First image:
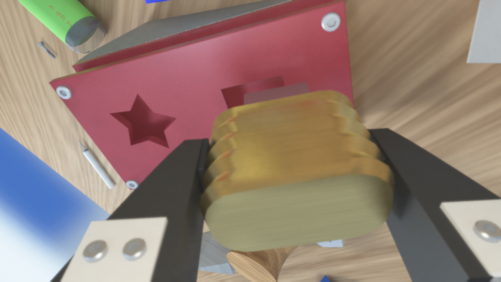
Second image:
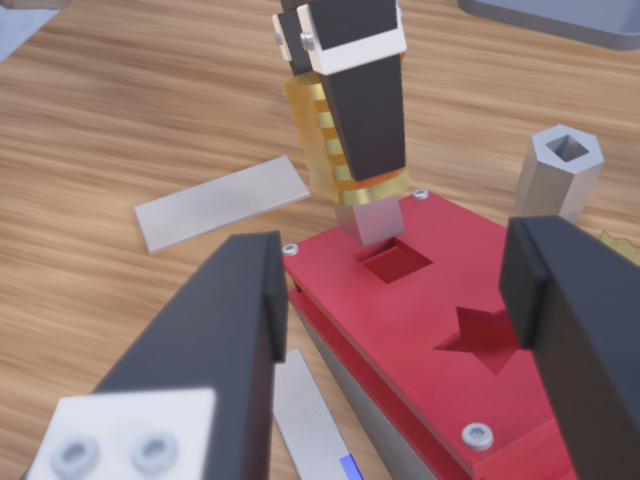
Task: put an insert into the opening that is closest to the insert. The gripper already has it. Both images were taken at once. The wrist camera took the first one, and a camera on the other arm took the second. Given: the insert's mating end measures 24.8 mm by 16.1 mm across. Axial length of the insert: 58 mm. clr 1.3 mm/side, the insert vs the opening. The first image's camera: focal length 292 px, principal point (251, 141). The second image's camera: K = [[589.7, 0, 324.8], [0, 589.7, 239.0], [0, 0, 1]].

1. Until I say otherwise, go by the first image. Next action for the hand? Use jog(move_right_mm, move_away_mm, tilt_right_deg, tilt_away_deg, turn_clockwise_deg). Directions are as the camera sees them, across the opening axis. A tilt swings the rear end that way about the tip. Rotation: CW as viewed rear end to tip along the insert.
jog(-9.1, 3.7, -5, 1, -4)
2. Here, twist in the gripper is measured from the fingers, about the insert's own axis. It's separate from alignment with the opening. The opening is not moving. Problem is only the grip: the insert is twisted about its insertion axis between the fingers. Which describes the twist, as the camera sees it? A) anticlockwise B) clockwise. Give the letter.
A
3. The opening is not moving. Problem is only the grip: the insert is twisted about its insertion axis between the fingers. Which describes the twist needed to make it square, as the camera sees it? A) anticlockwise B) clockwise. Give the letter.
B
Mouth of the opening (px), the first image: (256, 100)
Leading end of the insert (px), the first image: (277, 104)
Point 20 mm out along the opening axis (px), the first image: (253, 126)
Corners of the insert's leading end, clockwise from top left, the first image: (245, 93), (304, 82), (307, 114), (253, 124)
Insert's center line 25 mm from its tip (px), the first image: (284, 140)
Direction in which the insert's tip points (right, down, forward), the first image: [-0.02, -0.60, 0.80]
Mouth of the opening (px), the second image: (390, 258)
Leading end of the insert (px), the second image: (371, 230)
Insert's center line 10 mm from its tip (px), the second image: (364, 205)
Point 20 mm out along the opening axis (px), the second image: (379, 208)
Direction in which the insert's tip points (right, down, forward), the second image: [0.26, 0.89, 0.36]
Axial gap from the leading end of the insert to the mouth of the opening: 8 mm
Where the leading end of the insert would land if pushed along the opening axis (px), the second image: (375, 250)
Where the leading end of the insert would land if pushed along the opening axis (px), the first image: (277, 94)
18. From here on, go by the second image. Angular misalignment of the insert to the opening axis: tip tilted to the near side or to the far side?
Near side
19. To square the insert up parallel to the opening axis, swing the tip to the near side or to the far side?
Far side
